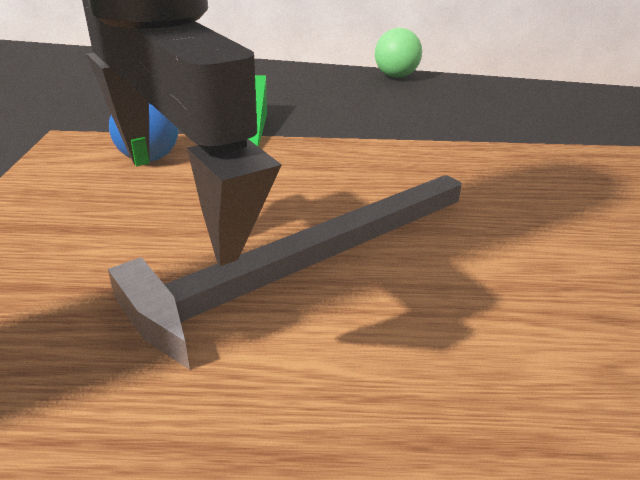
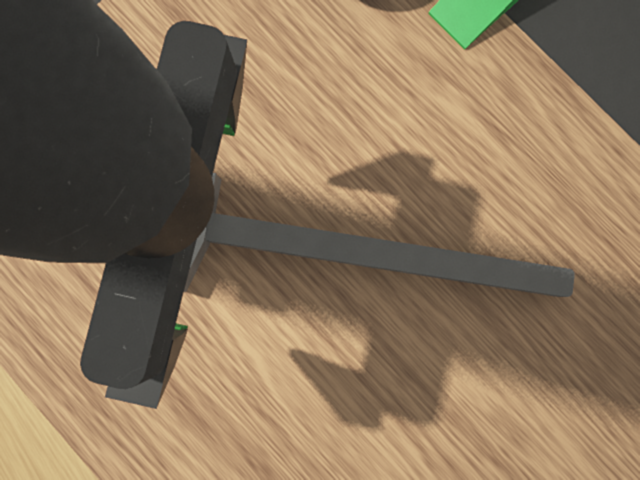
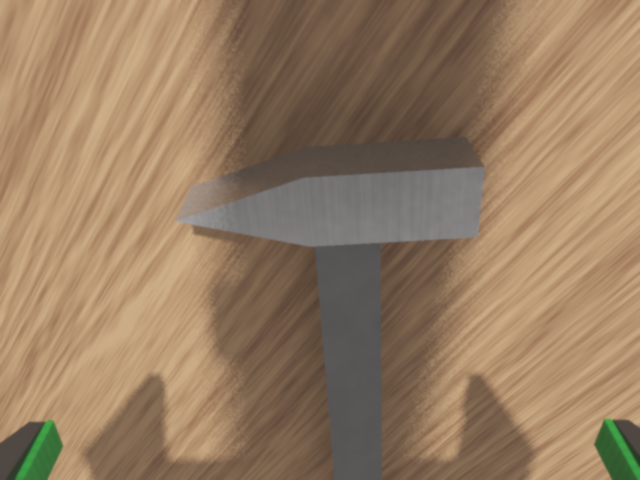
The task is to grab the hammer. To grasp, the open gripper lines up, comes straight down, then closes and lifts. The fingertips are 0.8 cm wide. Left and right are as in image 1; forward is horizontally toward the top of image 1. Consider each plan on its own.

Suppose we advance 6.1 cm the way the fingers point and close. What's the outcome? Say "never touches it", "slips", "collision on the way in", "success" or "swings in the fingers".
success

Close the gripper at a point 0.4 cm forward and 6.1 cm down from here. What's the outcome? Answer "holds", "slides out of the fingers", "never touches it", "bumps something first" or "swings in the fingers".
holds

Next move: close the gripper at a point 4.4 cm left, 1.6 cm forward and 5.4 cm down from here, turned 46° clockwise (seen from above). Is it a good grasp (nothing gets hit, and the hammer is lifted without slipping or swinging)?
No.
